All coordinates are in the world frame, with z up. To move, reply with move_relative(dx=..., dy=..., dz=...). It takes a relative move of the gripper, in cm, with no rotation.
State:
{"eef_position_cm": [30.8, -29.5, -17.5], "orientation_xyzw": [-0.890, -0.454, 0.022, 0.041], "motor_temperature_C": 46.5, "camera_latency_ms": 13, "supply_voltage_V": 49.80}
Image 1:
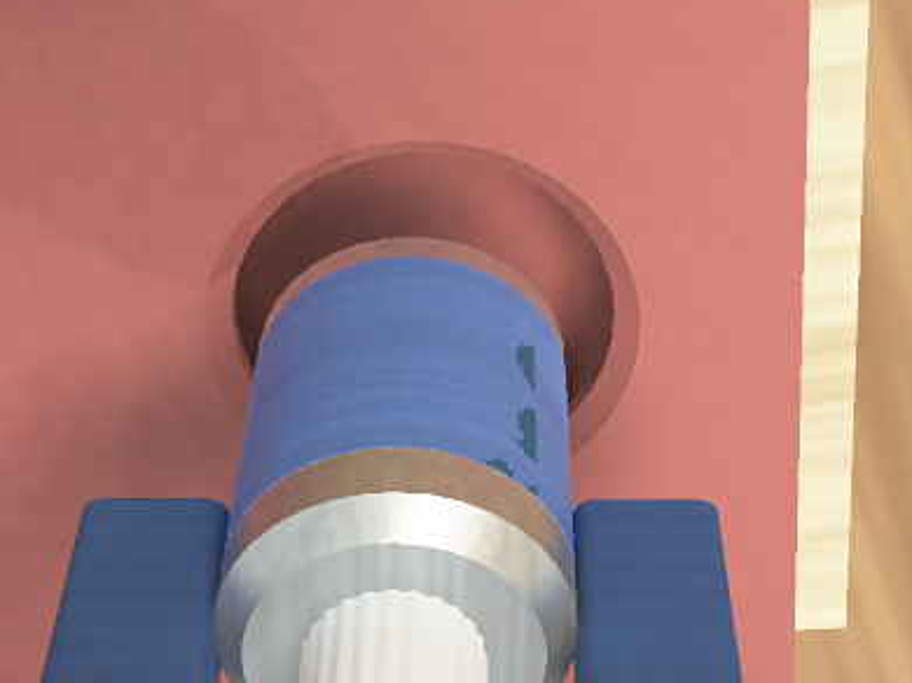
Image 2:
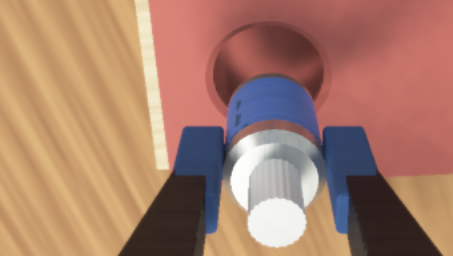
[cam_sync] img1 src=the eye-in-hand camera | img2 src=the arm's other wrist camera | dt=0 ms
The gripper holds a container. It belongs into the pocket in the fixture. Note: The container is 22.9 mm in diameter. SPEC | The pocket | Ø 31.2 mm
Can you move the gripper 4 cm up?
move_relative(dx=0.0, dy=0.0, dz=4.0)
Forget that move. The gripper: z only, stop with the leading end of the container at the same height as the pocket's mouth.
move_relative(dx=0.0, dy=0.0, dz=-0.8)
